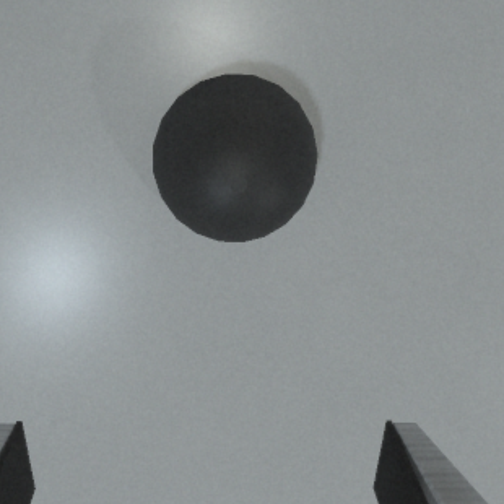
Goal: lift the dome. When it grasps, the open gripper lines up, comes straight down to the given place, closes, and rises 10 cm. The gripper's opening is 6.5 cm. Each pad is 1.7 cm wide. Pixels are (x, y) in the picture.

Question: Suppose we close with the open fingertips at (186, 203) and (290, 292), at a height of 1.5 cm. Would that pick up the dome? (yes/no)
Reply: no
